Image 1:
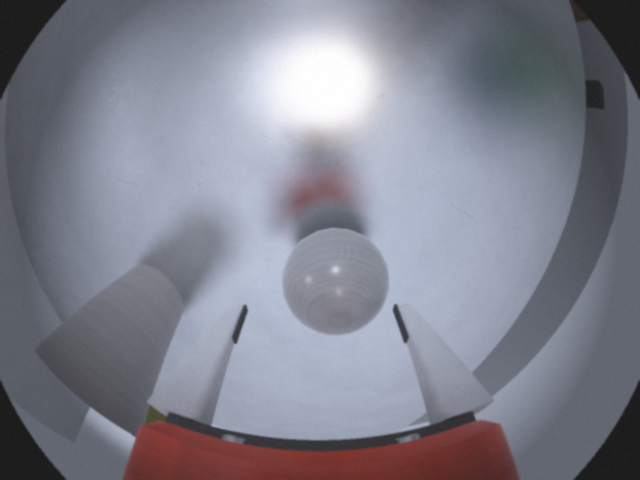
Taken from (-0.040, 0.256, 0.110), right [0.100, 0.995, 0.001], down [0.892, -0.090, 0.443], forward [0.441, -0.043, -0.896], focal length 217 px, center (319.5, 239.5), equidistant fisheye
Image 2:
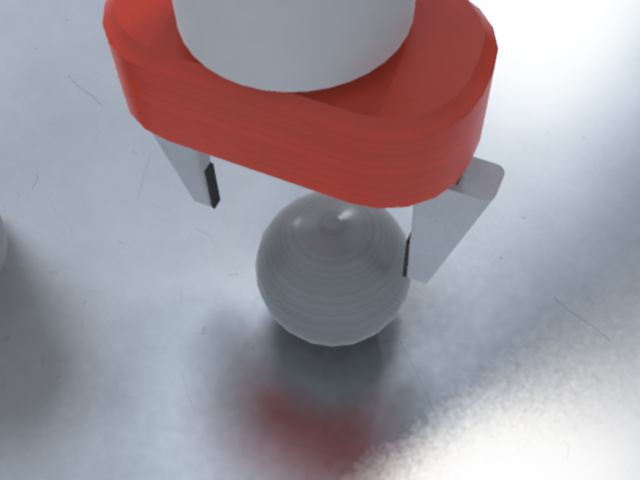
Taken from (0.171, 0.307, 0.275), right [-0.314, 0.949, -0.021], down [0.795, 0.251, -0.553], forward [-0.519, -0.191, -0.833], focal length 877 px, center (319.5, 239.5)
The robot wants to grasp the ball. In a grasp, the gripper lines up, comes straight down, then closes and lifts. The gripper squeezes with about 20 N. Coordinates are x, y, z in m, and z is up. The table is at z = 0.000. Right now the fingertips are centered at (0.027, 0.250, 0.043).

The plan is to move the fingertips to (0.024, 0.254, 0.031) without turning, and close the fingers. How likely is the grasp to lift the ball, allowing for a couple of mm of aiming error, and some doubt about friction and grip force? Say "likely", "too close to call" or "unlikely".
likely

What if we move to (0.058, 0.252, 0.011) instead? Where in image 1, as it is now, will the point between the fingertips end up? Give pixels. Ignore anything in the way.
(328, 308)

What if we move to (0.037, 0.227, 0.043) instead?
(273, 326)

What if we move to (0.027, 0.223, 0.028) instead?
(266, 292)

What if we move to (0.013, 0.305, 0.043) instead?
(444, 269)

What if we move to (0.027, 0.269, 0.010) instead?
(354, 264)

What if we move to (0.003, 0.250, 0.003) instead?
(315, 223)

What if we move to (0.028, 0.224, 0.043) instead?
(264, 313)
